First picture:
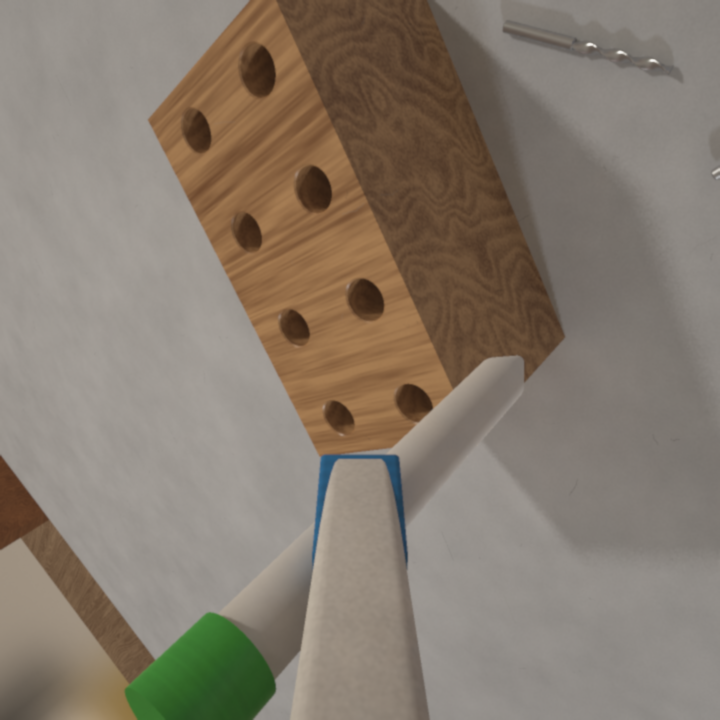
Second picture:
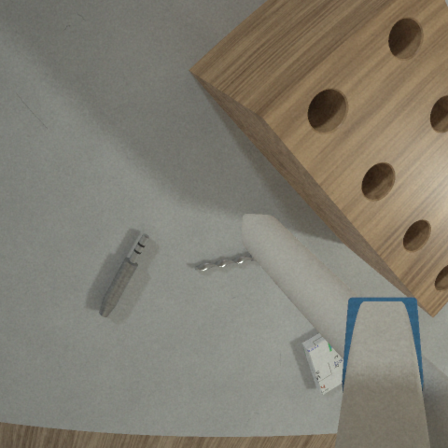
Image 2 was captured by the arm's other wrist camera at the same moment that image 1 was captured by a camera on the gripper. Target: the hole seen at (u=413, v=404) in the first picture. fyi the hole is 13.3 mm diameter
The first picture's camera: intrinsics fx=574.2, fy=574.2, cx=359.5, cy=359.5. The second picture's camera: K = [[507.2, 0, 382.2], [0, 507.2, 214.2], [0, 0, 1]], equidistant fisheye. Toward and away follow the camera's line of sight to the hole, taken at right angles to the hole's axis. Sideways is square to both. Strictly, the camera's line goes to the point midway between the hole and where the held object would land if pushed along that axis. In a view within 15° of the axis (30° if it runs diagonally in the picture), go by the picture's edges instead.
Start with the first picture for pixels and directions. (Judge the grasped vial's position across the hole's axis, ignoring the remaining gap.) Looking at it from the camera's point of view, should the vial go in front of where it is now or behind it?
behind
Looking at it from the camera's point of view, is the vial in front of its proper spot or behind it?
front
